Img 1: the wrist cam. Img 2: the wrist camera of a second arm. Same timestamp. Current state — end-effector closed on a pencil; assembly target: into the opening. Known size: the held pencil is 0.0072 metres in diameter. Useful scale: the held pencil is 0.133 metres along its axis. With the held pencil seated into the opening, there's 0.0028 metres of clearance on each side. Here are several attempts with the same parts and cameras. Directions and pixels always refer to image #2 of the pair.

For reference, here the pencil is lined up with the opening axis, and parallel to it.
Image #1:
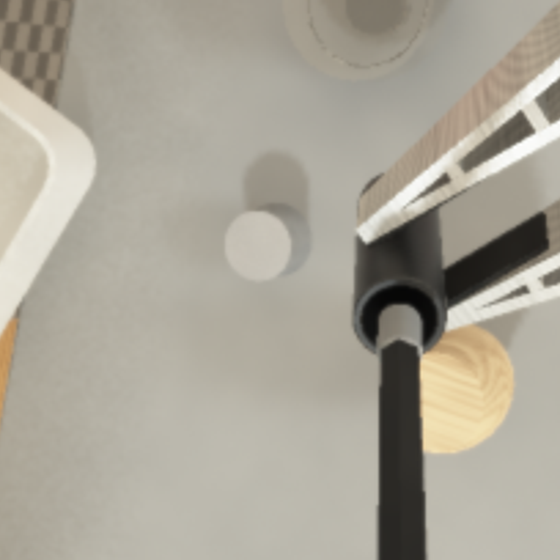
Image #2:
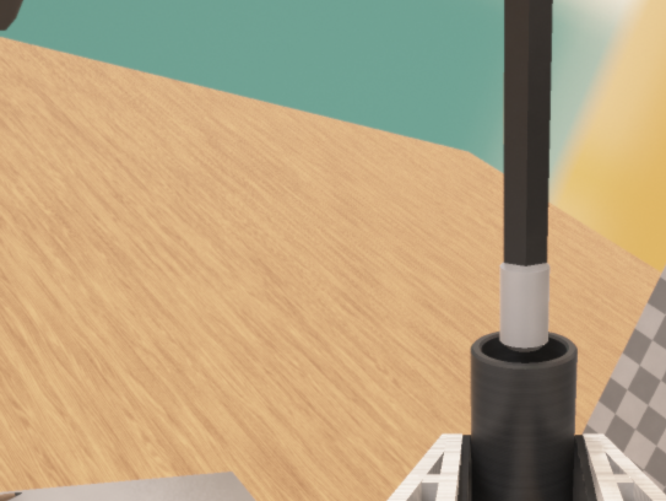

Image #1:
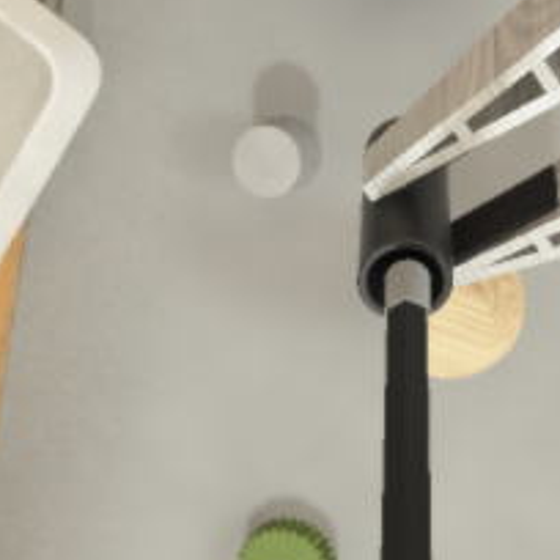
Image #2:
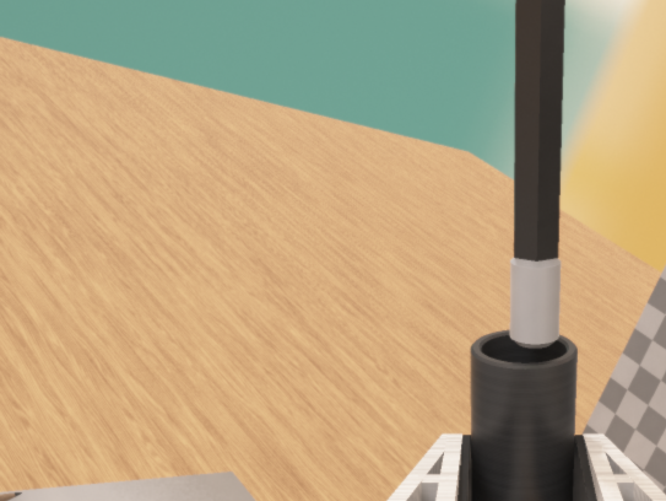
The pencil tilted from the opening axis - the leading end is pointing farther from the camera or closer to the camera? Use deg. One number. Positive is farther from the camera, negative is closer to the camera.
0
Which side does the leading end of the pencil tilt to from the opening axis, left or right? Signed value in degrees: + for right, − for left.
0
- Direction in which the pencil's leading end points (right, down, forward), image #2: [0.00, 0.93, 0.37]

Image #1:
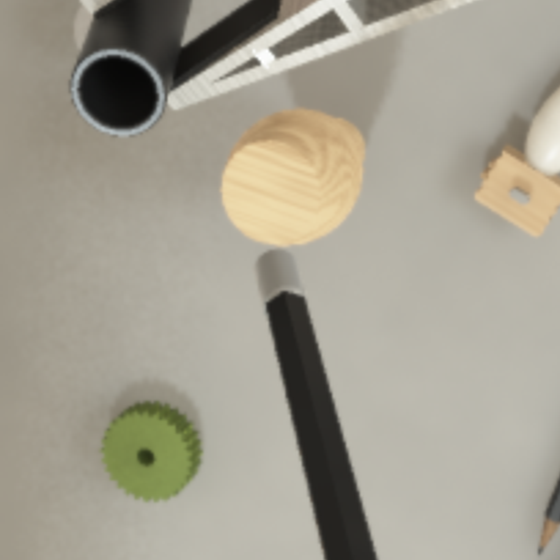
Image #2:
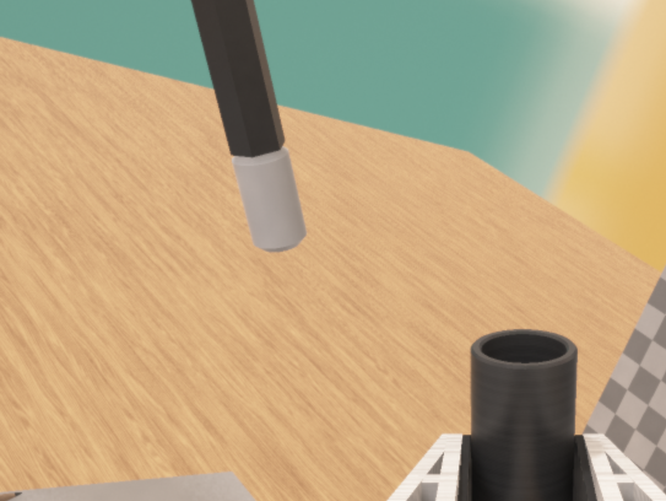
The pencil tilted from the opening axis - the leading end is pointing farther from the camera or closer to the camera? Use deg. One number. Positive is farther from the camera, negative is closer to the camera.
9
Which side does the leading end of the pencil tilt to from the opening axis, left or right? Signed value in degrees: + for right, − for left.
7
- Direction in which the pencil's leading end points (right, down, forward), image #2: [0.10, 0.85, 0.51]

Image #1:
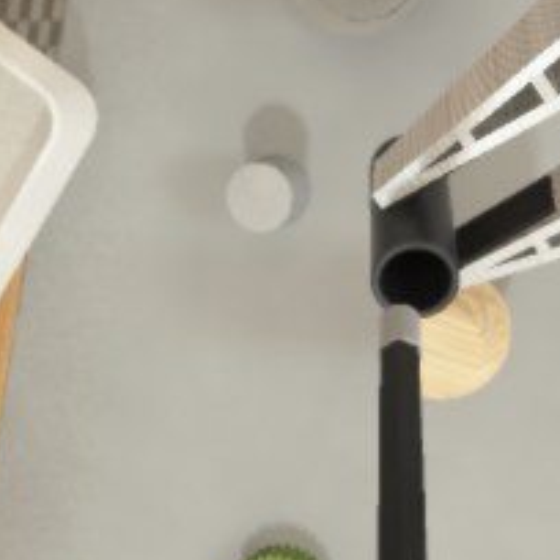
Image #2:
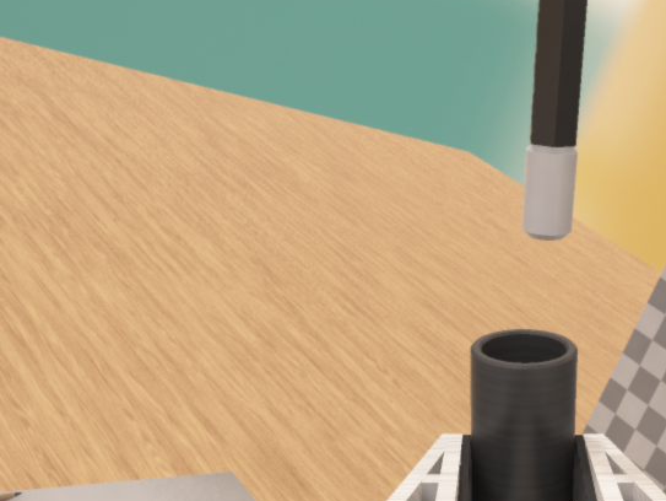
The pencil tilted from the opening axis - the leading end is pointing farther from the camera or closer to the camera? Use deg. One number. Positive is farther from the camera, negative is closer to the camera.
1
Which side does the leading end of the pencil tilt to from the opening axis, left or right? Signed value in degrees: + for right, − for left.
-3
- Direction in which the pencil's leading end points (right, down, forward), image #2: [-0.05, 0.92, 0.38]
